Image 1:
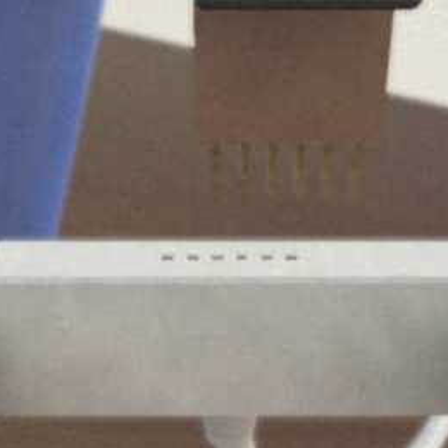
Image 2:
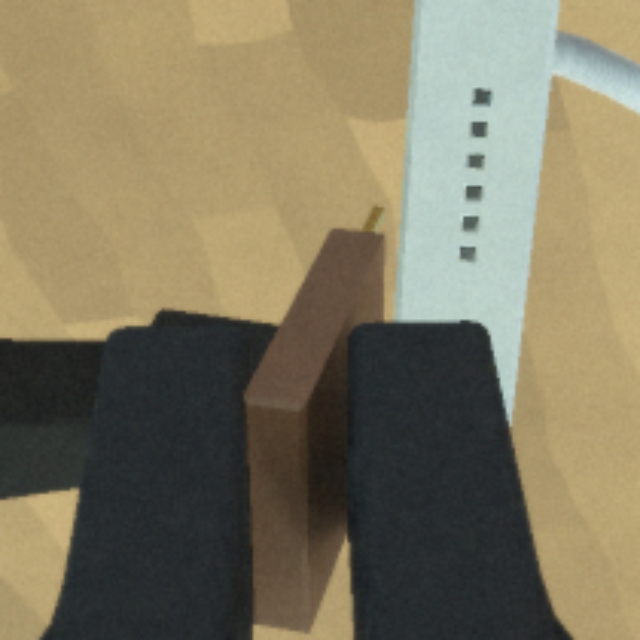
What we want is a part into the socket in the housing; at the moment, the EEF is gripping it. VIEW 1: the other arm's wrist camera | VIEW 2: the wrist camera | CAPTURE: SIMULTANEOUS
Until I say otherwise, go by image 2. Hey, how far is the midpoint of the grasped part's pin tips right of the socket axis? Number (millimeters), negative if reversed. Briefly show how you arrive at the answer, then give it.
Tip at (377, 292), socket at (474, 177)
Gap along the axis ≈ 8.8 mm
Pushed straight in, it lands at (387, 233)
Its miss has a component of 80.1 px left
Scale that way ≈ 13.56 px/mm
Offset = 80.1 / 13.56 = 5.9 mm
Answer: -5.9
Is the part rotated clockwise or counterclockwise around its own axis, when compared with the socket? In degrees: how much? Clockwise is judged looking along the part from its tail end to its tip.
Counterclockwise, 2°
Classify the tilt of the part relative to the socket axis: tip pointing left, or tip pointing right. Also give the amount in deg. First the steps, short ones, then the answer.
Tip at (377, 292)
20 mm back along its center line: (306, 454)
If it were straight, that would be at (351, 459)
The difference has a component of 45.3 px left
At about 16.75 px/mm, that's 45.3 / 16.75 = 2.7 mm
Its tail end leans asin(2.7 / 20) = 8° that way, so its tip points right
Answer: Right, 8°
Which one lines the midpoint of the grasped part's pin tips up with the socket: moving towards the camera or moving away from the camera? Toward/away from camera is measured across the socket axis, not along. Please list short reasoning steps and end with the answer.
Image 2: tip at (377, 292), socket at (474, 177)
Image 1: tip at (284, 196), socket at (229, 257)
Let g be the gap along the axis, d the offset away from image 2's camera, and s the offset to the right in image 2
s ≈ -5.9 mm
In image 2 it looks 8.3 mm out along the axis: 0.44 g + 0.9 d + 0.05 s = 8.3
In image 1 it looks 5.6 mm out along the axis: 0.92 g - 0.02 d + 0.4 s = 5.6
Solving: g = 8.8 mm, d = 5.3 mm
Answer: Towards
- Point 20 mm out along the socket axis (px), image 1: (228, 61)
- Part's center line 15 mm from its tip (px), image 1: (290, 37)
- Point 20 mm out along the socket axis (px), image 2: (465, 318)
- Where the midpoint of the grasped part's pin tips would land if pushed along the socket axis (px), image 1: (282, 282)
